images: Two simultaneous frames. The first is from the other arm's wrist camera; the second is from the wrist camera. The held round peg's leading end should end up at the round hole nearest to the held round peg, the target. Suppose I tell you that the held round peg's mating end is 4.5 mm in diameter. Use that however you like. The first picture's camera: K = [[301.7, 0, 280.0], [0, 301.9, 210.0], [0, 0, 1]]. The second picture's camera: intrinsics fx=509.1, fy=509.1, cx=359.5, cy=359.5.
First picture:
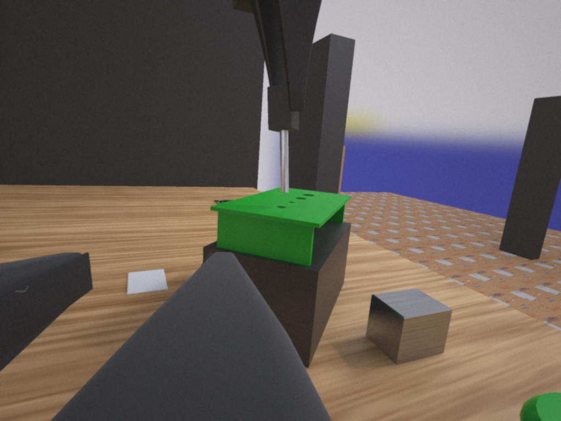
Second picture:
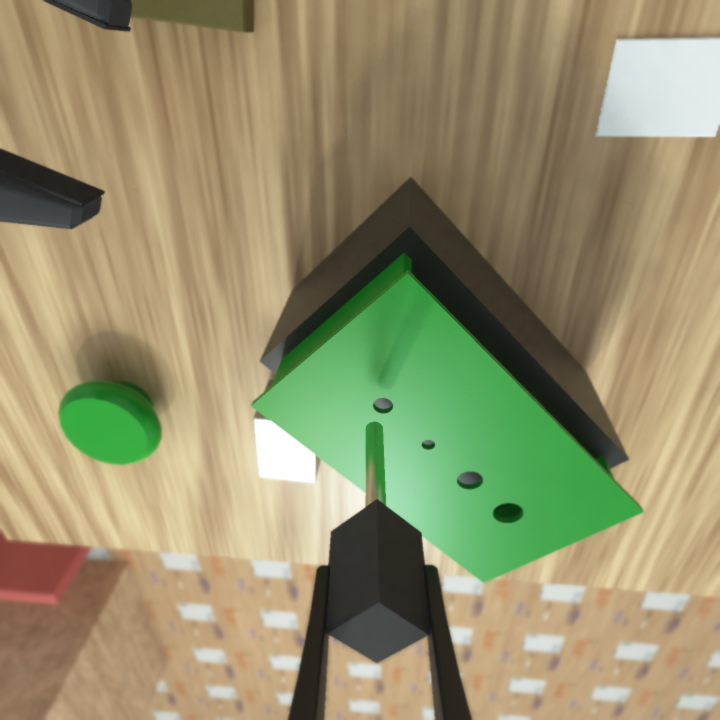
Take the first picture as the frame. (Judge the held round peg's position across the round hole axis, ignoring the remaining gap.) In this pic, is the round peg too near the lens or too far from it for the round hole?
Too near
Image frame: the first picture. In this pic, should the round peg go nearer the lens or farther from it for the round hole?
Farther
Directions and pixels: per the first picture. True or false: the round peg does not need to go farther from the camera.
False
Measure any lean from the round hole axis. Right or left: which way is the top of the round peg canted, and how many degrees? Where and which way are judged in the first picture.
Left, 5.2 degrees
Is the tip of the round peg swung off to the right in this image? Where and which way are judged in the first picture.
Yes.
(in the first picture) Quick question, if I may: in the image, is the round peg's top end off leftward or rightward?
It is off 5.2° leftward.
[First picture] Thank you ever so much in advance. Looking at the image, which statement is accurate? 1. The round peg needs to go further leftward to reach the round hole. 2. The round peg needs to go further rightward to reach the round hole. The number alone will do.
1
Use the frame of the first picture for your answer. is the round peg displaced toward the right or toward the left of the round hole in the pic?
toward the right
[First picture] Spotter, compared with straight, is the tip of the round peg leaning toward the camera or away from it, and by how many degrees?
Toward the camera, 2.3°
